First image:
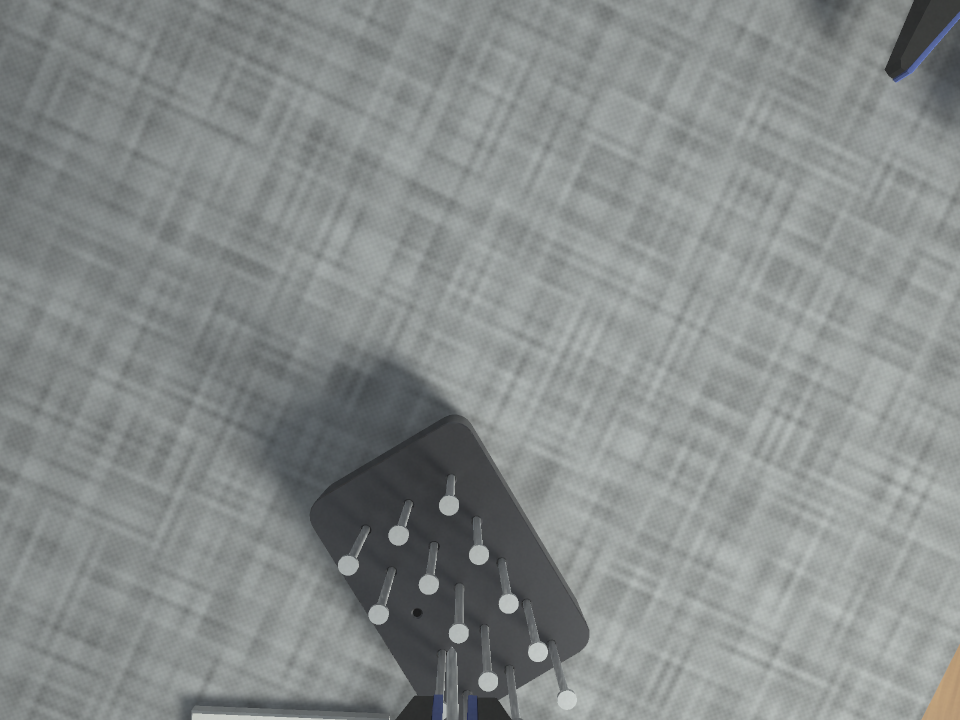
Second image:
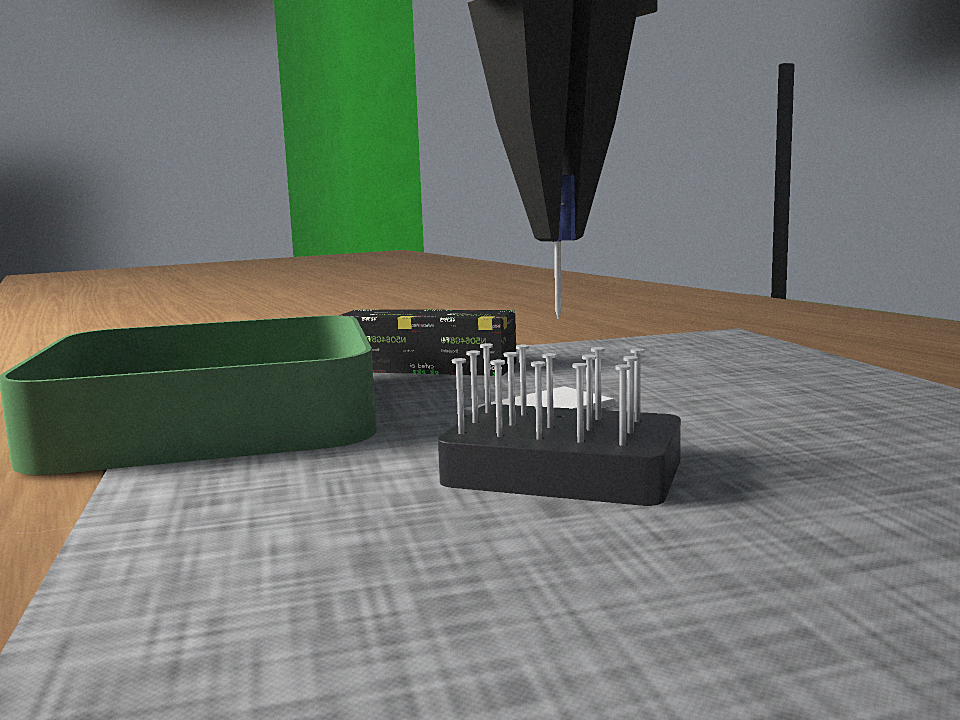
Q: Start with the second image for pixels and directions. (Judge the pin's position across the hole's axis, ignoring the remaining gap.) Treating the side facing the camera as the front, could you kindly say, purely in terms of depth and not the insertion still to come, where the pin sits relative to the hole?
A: In front of it
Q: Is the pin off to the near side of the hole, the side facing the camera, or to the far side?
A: near
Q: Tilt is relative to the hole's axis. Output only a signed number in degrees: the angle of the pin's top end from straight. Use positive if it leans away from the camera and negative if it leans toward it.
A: -2
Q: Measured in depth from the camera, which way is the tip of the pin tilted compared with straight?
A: Away from the camera
